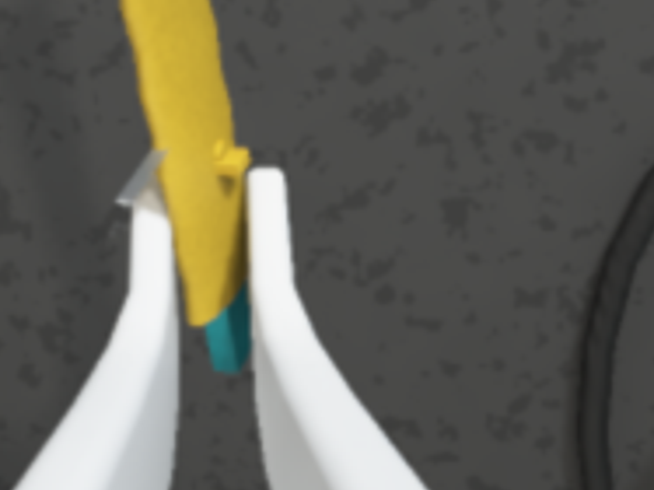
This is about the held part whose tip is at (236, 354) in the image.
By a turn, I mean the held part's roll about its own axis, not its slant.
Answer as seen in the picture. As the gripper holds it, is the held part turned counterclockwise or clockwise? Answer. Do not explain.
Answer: Clockwise

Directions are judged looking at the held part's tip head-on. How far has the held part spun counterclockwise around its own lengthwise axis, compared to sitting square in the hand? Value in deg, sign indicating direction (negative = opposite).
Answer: +22
